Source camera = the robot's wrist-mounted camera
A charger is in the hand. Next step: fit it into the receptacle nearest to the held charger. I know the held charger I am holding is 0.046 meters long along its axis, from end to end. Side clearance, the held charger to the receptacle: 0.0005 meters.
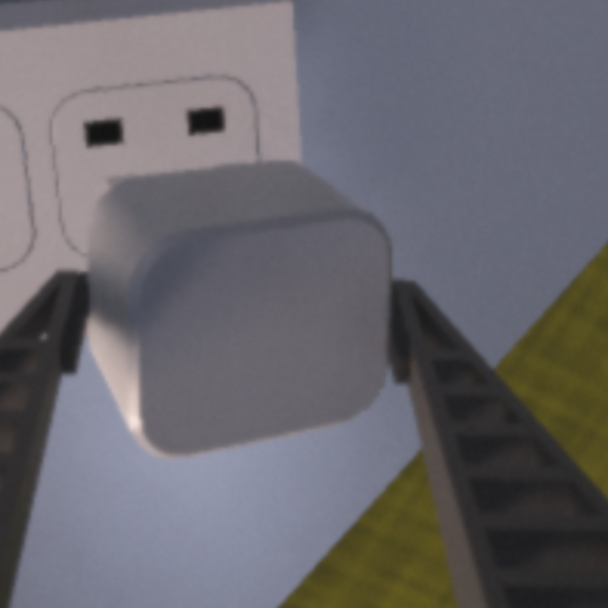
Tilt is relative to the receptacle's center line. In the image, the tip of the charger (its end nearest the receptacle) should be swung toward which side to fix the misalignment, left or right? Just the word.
right

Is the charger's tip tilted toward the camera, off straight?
No.

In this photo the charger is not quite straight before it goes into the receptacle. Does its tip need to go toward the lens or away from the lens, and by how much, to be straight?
Toward the lens, 2°

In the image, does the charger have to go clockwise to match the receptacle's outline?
No.

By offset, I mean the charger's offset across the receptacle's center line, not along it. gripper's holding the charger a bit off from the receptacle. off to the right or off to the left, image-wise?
to the right

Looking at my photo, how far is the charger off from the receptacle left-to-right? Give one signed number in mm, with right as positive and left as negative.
+1.1 mm

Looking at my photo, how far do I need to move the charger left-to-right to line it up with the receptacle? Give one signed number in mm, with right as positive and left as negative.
-1.1 mm
